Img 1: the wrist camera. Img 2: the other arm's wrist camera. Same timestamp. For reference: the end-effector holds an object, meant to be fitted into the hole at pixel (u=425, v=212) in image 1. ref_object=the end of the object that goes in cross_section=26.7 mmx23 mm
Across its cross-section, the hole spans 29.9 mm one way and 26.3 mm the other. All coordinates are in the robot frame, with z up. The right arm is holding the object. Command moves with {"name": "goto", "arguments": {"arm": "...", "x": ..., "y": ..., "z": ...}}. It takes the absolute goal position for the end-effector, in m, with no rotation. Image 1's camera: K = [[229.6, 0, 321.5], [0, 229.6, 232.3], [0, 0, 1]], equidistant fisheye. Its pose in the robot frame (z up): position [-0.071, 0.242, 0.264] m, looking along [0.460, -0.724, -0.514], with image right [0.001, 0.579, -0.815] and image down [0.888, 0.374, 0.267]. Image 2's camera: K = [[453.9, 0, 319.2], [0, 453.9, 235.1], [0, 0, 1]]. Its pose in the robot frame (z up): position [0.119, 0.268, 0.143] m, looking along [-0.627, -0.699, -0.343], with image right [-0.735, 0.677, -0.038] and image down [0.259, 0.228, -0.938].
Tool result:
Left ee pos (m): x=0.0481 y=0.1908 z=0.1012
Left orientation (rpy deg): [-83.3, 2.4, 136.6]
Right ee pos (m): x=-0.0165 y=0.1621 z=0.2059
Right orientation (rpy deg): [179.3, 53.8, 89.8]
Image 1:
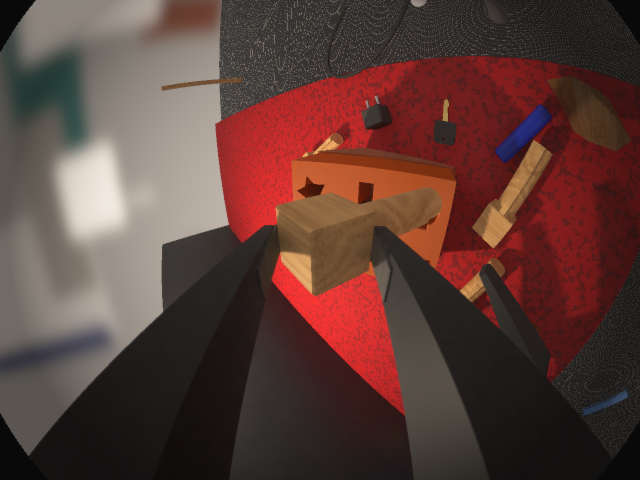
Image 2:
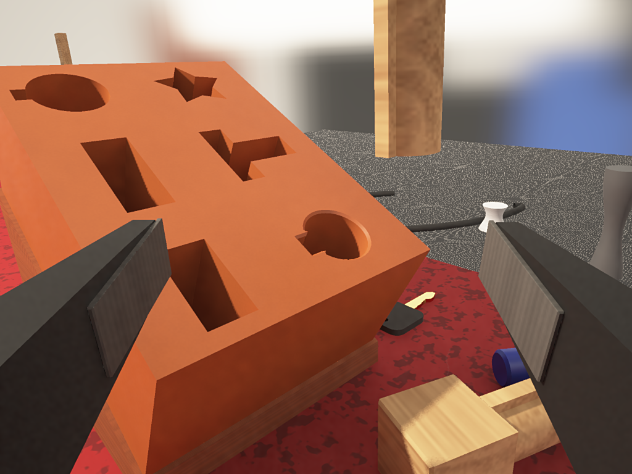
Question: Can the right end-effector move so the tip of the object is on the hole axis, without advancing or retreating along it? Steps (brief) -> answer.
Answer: Now at x=-0.0165 y=0.1621 z=0.2059
Move by x=0.0208 y=-0.0005 z=0.0003
x: -0.0165 + 0.0208 = 0.0043
y: 0.1621 - 0.0005 = 0.1616
z: 0.2059 + 0.0003 = 0.2062
So: {"name": "goto", "arguments": {"arm": "right", "x": 0.0043, "y": 0.1616, "z": 0.2062}}
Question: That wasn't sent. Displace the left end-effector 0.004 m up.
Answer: {"name": "goto", "arguments": {"arm": "left", "x": 0.0481, "y": 0.1908, "z": 0.1052}}
